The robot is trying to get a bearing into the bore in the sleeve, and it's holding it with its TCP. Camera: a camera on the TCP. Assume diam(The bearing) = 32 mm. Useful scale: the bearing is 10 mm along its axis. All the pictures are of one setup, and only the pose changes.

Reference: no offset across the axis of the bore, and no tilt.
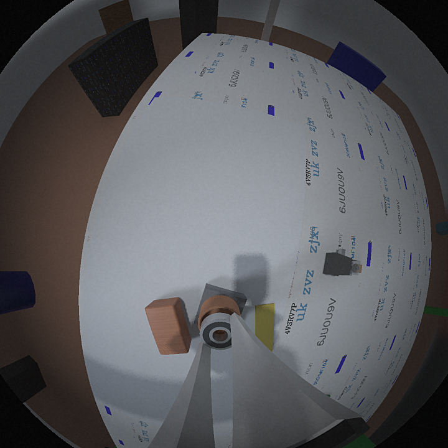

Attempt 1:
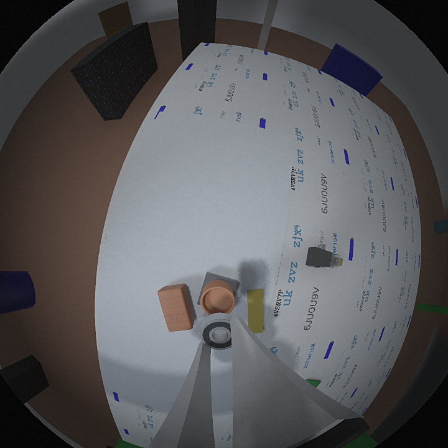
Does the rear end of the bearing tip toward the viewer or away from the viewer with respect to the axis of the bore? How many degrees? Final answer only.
0.0°
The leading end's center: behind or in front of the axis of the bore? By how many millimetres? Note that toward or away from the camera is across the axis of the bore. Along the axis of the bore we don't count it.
behind, 2 mm
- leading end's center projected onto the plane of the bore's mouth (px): (219, 304)
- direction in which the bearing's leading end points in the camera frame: [-0.03, 0.03, 1.00]
